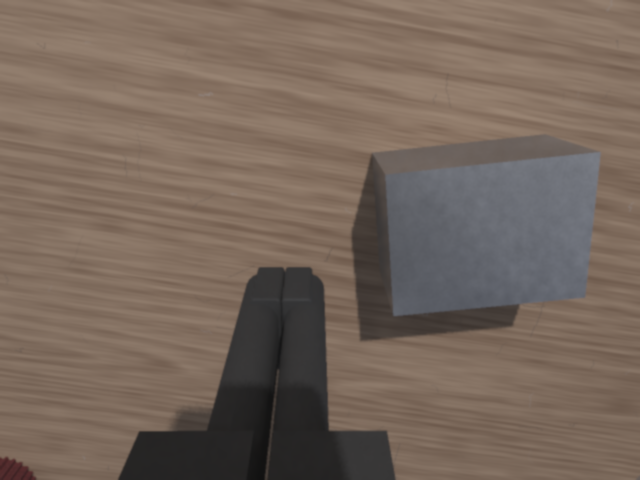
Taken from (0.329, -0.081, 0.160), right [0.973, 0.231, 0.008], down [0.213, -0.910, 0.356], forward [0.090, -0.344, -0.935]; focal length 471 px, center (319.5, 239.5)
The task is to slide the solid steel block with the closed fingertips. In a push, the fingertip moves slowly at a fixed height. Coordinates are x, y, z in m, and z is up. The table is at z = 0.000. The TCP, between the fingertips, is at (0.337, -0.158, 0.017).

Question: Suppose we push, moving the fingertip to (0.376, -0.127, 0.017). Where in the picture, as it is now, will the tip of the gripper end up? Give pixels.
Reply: (422, 241)

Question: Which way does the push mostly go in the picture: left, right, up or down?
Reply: right

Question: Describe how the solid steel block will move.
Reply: It slides along with almost no turn.

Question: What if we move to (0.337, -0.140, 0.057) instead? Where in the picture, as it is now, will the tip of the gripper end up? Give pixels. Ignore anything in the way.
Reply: (291, 314)

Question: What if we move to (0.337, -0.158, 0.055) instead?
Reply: (277, 369)
